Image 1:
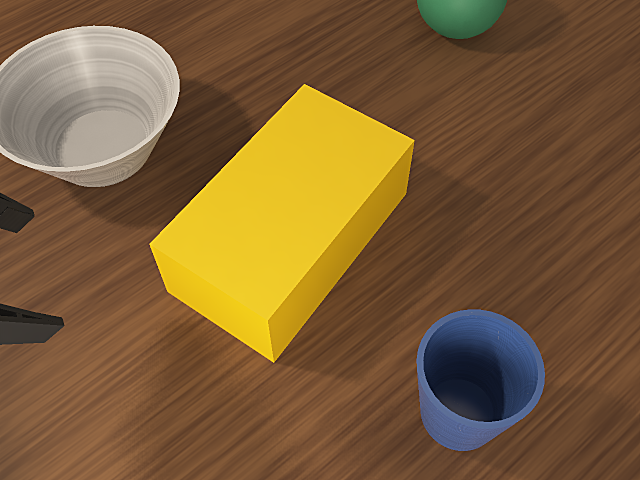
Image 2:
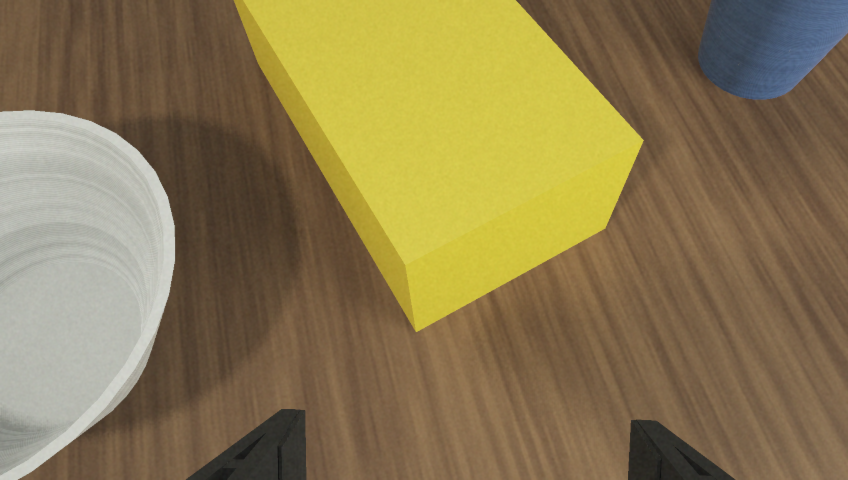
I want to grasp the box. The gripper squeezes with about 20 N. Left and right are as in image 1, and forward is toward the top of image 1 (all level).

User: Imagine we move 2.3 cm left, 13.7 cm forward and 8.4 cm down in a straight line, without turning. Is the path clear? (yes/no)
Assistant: no
